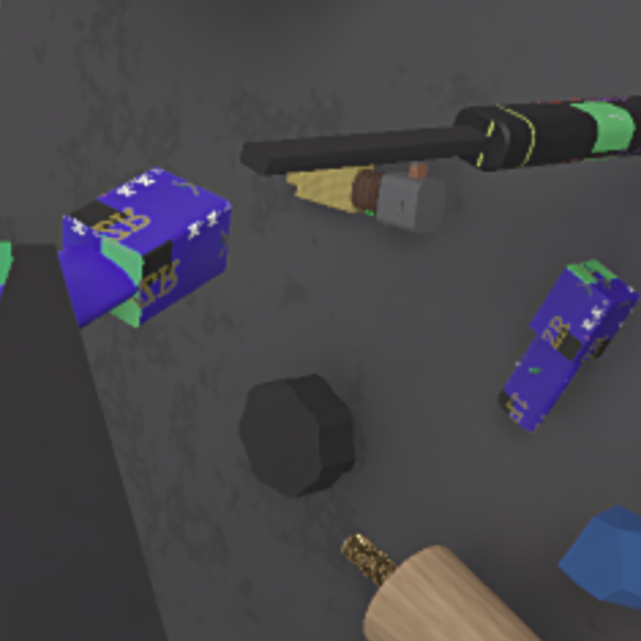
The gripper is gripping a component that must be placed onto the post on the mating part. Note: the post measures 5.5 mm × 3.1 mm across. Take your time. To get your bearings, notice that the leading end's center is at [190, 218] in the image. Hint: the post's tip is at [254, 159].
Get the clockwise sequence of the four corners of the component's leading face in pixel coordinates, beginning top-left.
[154, 164], [233, 202], [226, 273], [150, 233]

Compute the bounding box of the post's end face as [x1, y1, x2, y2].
[238, 141, 269, 177]

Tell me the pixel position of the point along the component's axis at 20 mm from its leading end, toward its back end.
[90, 277]

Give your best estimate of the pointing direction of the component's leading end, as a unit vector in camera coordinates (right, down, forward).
[0.71, -0.39, 0.59]

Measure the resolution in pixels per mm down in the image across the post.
7.1

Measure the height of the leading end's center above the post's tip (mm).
10 mm

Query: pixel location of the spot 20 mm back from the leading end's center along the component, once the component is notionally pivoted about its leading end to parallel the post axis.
[71, 232]

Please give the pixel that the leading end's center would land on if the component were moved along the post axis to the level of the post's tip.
[242, 212]

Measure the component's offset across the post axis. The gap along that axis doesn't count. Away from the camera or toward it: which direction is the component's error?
Away from the camera.

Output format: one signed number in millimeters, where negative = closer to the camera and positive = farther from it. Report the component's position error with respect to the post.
3

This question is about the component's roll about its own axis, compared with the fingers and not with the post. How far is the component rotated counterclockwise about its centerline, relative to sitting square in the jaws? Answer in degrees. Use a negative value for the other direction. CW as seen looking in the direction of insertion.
0

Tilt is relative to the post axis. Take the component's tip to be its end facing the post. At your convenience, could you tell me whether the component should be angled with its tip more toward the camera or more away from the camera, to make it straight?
Toward

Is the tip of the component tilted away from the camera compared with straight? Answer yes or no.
yes
